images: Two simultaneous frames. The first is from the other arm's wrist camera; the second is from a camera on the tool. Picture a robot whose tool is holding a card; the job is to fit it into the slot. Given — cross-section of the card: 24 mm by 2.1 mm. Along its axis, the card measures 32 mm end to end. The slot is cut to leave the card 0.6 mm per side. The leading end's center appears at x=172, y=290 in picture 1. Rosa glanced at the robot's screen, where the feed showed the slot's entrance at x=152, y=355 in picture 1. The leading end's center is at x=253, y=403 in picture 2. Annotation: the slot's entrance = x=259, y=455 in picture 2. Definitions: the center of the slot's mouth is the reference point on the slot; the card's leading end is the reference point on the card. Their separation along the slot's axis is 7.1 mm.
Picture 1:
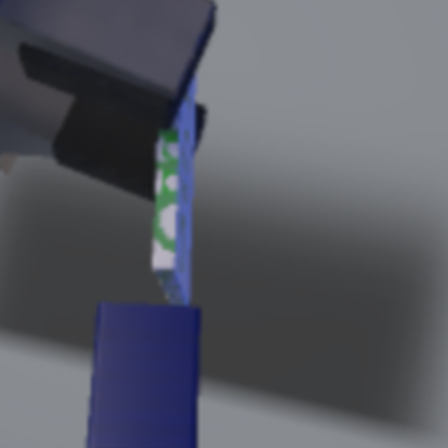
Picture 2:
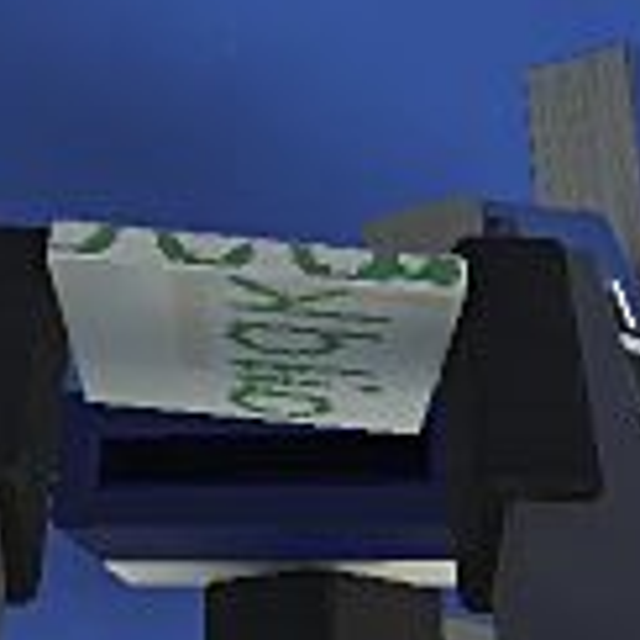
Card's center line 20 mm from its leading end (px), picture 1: x=178, y=118
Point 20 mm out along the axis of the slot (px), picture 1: x=160, y=187
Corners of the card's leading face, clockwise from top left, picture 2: x=91, y=371, x=418, y=404, x=417, y=435, x=87, y=402
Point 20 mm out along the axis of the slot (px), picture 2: x=205, y=381
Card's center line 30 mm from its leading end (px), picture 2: x=256, y=266
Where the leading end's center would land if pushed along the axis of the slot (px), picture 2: x=269, y=428
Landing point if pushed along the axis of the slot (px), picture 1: x=169, y=354
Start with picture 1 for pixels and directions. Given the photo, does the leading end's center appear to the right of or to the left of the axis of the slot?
Right
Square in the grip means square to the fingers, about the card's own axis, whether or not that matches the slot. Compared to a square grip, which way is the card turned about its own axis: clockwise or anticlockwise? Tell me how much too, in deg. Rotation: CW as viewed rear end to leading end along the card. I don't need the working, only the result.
Clockwise, 4.3°
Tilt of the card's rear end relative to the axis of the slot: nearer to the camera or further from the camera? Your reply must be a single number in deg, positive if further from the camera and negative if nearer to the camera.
-10.7
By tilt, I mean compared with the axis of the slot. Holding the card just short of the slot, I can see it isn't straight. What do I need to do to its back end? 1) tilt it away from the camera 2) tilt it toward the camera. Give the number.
1
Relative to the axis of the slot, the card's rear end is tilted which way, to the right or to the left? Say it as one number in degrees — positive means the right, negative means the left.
-0.3
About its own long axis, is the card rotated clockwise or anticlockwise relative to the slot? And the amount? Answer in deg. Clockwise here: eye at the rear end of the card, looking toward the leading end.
Clockwise, 3.8°
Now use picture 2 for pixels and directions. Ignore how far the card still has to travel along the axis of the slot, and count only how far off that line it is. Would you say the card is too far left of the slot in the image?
No
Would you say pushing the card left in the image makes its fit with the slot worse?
No
